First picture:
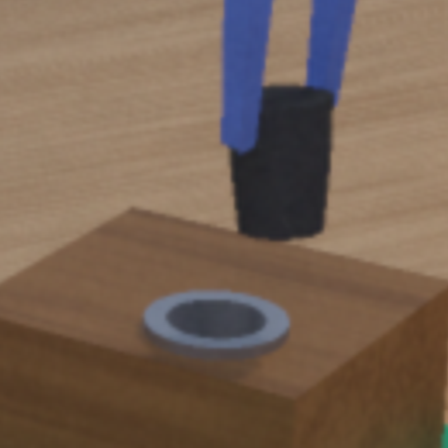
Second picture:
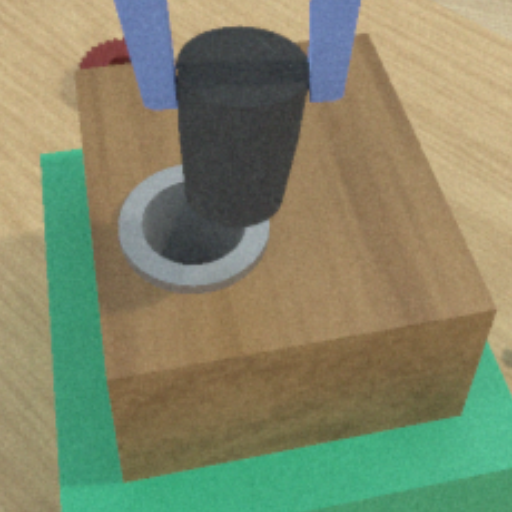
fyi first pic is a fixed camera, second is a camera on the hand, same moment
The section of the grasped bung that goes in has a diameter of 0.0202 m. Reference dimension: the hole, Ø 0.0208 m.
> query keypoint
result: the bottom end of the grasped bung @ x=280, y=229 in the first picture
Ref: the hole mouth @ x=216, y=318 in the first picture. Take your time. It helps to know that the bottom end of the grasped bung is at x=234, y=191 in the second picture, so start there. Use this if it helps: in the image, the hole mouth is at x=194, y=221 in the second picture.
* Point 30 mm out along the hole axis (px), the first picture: x=221, y=184
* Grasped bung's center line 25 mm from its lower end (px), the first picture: x=279, y=110
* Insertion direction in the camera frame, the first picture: [0.04, 0.93, 0.36]
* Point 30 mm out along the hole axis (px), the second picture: x=190, y=115
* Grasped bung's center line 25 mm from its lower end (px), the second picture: x=242, y=78
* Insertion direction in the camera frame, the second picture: [-0.01, 0.75, 0.66]
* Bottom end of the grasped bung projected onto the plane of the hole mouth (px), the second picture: x=233, y=261
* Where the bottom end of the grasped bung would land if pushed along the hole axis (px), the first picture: x=276, y=321

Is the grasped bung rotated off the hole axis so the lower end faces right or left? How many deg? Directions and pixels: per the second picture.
Left, 3 degrees

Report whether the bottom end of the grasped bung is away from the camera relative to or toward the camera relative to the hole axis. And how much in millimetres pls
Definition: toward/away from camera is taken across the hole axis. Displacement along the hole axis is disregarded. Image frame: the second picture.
Toward, 9.7 mm

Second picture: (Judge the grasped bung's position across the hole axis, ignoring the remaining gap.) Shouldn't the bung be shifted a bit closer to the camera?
No

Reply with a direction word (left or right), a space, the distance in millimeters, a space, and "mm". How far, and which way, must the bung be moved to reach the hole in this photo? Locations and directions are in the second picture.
left 7.5 mm

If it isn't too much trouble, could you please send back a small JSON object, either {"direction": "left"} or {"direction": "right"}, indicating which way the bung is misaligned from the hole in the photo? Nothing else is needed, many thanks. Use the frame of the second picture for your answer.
{"direction": "right"}

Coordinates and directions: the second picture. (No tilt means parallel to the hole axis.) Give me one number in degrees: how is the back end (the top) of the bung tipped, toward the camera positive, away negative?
-6°

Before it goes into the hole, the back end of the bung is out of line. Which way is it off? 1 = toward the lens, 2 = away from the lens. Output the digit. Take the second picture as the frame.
2
